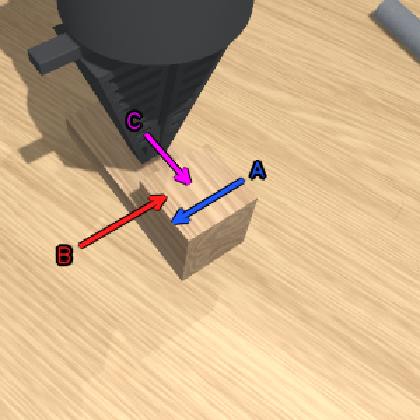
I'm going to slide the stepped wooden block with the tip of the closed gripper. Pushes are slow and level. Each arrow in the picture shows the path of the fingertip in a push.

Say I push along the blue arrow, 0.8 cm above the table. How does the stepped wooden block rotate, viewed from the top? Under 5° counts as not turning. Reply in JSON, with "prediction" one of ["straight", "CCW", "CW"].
{"prediction": "CW"}
